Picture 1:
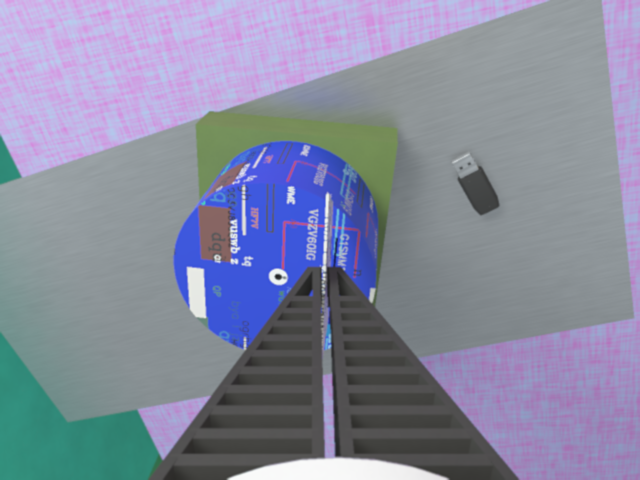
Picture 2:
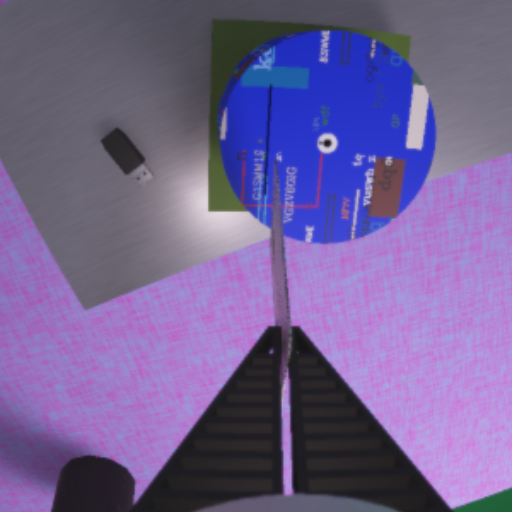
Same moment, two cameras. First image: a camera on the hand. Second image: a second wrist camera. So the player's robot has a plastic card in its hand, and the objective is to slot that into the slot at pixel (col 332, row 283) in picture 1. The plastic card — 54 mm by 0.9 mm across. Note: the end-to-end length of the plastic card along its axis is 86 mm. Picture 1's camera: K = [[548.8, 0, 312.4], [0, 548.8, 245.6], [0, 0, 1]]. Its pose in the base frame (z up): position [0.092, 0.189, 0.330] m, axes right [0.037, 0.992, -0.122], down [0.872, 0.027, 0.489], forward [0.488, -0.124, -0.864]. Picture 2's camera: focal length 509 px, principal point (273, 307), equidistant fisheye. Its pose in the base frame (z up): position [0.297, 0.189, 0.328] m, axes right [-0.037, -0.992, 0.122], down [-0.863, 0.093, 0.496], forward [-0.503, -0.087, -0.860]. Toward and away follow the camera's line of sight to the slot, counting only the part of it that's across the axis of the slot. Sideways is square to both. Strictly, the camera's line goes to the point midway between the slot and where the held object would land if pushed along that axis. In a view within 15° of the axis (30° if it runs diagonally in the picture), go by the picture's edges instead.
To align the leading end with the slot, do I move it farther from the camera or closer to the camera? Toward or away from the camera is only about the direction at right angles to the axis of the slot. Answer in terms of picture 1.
Farther
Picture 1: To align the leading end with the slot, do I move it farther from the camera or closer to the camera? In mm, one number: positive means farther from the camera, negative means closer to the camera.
25.2
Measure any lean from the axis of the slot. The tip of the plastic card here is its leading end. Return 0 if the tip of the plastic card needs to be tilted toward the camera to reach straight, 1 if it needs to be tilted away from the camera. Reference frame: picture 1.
0
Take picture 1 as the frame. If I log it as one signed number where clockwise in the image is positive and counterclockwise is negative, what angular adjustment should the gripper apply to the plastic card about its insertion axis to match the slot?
3°
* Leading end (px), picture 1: (329, 260)
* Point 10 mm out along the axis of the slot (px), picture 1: (331, 293)
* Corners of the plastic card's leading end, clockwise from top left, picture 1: (331, 205), (333, 205), (328, 314), (326, 314)
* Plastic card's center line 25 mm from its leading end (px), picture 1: (328, 264)
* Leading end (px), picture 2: (272, 203)
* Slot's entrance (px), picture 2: (267, 140)
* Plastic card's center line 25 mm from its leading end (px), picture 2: (276, 245)
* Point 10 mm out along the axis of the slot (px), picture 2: (270, 145)
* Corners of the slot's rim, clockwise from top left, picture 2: (269, 86), (272, 86), (266, 192), (263, 192)
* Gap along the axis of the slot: 19.2 mm
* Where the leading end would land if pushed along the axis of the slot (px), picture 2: (268, 191)
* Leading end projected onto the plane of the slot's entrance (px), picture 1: (333, 240)
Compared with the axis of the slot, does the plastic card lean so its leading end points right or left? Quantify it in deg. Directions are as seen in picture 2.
14° right
